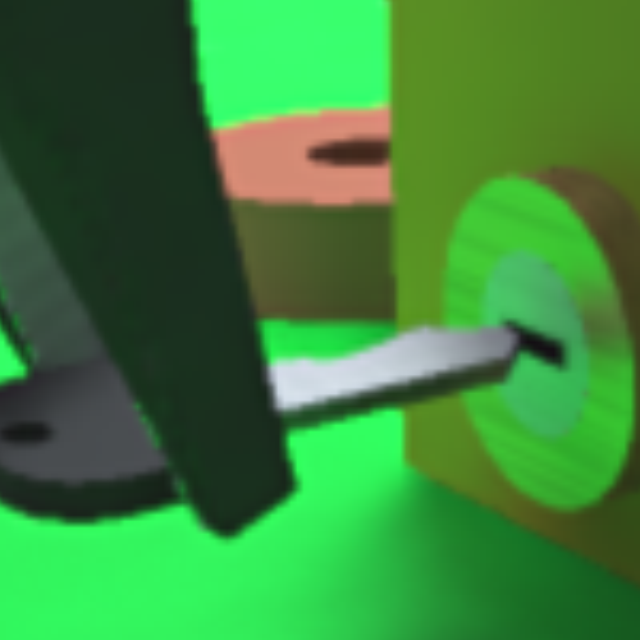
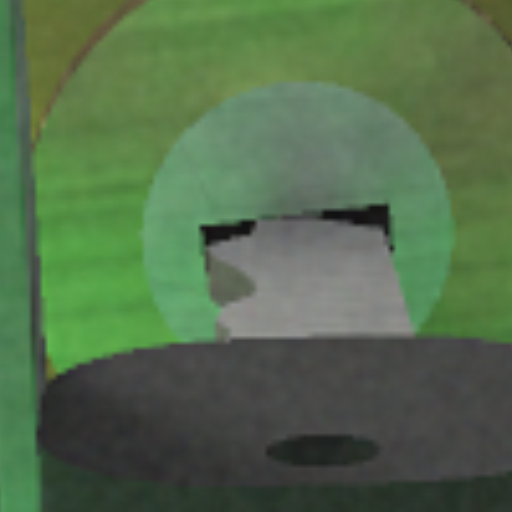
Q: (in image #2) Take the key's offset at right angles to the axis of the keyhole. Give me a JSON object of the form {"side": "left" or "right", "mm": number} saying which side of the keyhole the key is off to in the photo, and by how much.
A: {"side": "left", "mm": 0.6}
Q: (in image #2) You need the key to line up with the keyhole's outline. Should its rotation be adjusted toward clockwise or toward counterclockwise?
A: It should be adjusted toward counterclockwise.
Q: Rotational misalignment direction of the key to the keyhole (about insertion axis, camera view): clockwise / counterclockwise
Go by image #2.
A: clockwise
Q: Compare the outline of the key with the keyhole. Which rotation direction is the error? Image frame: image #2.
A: Clockwise
